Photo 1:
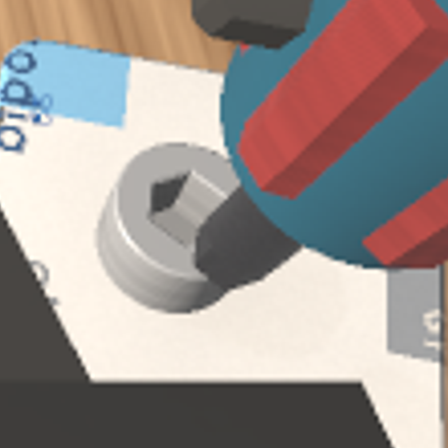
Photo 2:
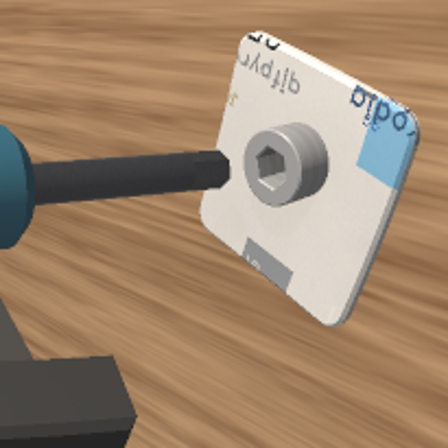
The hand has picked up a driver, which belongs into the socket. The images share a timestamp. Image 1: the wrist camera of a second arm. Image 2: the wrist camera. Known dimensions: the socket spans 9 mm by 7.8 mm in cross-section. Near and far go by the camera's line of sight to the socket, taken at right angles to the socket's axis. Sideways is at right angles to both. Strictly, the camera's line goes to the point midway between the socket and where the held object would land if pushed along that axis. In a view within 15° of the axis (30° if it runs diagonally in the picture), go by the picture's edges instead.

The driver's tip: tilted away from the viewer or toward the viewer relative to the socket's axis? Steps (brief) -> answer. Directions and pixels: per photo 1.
Tip at (228, 255)
50 mm back along its center line: (364, 130)
If it were straight, that would be at (376, 22)
The difference has a component of 94.1 px toward the viewer
At about 10.08 px/mm, that's 94.1 / 10.08 = 9.3 mm
Its tail end leans asin(9.3 / 50) = 11° that way, so its tip points away from the viewer
So: away

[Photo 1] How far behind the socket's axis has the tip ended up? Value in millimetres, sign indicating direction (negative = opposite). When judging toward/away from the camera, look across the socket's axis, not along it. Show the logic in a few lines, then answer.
Photo 1: tip at (228, 255), socket at (188, 207)
Photo 2: tip at (221, 169), socket at (270, 168)
Let g be the gap along the axis, d the offset away from photo 1's camera, and s the offset to the right in photo 1
s ≈ 6.0 mm
In photo 1 it looks -2.4 mm out along the axis: 0.47 g + 0.88 d - 0.03 s = -2.4
In photo 2 it looks 10.6 mm out along the axis: 0.65 g - 0.35 d + 0.68 s = 10.6
Solving: g = 6.7 mm, d = -6.1 mm
So: -6.1

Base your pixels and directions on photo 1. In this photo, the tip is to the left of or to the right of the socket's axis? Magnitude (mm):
6.0 mm right
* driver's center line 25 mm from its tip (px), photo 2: (125, 177)
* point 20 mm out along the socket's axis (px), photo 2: (209, 185)
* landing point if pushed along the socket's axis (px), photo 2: (241, 163)
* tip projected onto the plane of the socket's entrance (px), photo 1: (212, 279)

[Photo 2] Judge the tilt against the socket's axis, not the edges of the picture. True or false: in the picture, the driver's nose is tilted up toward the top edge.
False
